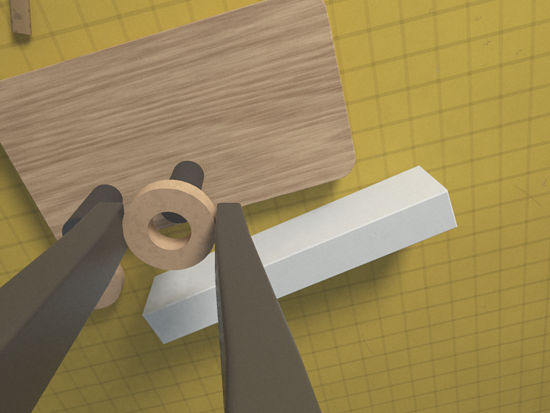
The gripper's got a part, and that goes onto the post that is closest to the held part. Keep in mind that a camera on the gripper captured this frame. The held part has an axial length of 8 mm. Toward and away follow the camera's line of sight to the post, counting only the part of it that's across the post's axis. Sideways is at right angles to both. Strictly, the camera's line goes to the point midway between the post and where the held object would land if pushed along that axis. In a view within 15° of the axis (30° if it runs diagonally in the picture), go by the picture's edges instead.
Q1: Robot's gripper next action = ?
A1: It's lined up and straight, so slide it straight on.
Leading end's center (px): x=173, y=220
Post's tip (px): x=178, y=206
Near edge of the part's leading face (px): x=186, y=182
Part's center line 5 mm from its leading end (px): x=171, y=227
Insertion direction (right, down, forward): [-0.07, -0.42, 0.91]
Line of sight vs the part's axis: 29°
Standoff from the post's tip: 11.6 mm
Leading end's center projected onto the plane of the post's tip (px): x=178, y=206
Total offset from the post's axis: 0.1 mm
